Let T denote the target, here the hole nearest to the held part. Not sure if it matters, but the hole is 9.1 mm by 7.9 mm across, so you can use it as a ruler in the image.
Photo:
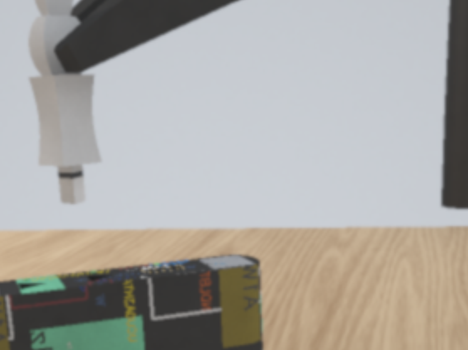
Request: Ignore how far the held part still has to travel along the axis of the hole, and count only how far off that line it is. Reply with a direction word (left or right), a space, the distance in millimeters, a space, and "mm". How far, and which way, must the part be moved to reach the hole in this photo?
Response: right 5.0 mm
